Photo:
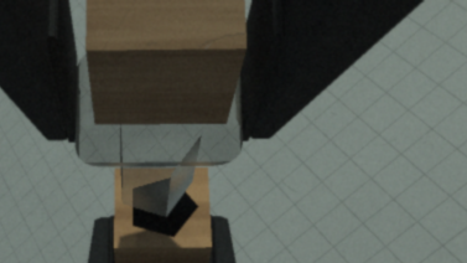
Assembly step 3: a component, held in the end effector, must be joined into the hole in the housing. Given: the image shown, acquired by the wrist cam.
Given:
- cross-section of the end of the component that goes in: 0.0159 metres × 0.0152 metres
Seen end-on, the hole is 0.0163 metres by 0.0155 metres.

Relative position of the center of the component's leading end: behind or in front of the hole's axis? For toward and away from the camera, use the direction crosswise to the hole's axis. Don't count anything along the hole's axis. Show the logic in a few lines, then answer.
Tip at [153, 183], hole at [162, 206]
Gap along the axis ≈ 10.7 mm
Pushed straight in, it lands at [152, 209]
Its miss has a component of 3.3 px toward the viewer
Scale that way ≈ 3.72 px/mm
Offset = 3.3 / 3.72 = 0.9 mm
Answer: in front
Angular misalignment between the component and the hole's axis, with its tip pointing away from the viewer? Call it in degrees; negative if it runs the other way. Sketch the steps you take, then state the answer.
If it were straight, the component would be seen about 34° from end-on
It's seen about 24° from end-on
Its rear end leans 34 - 24 = 10° toward the viewer, so its tip points away from the viewer
Answer: 10
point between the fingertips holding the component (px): [157, 99]
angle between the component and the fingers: 0°
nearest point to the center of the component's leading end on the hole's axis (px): [163, 180]
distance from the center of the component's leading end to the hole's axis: 2.3 mm
